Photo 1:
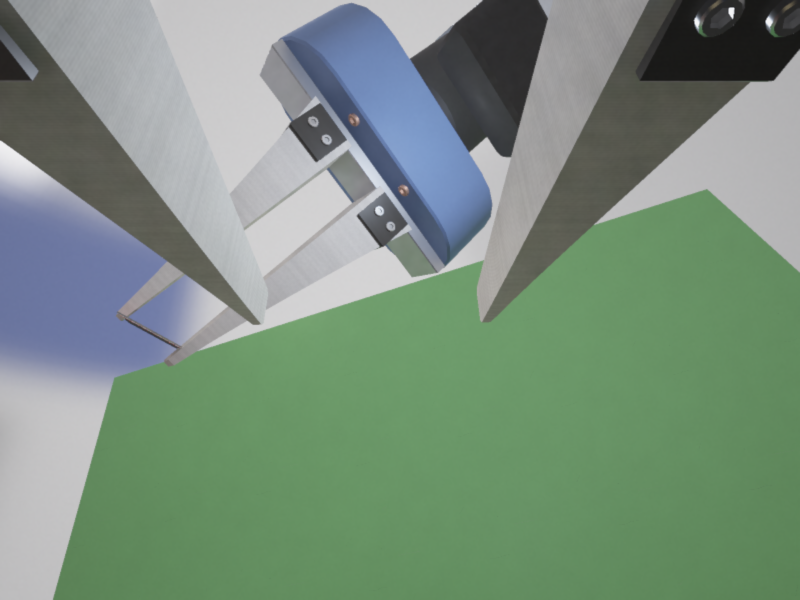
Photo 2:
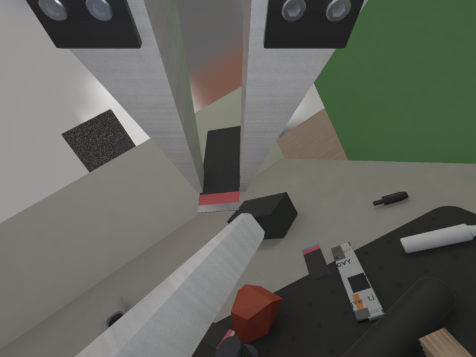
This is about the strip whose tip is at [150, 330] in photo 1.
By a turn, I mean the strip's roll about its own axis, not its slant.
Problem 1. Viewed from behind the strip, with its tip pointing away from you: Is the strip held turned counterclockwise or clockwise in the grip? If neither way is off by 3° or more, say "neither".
Clockwise

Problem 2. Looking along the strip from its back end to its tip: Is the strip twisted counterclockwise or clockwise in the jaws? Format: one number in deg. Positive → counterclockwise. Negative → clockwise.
-15

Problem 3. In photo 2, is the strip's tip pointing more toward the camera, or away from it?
Toward
